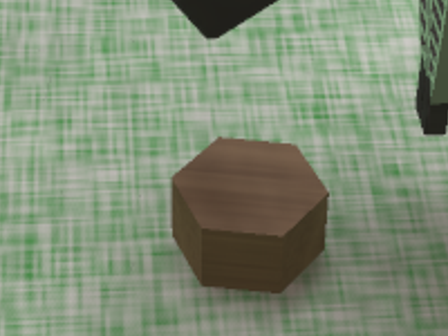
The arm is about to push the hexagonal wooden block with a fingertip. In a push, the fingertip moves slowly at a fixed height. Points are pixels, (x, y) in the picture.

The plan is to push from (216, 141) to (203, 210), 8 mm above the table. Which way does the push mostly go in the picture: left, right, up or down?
down

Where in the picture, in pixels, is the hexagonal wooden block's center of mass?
(249, 214)

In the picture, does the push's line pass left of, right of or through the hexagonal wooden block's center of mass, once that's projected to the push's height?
Left of it

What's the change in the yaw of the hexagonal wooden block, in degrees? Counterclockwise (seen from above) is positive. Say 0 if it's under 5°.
31
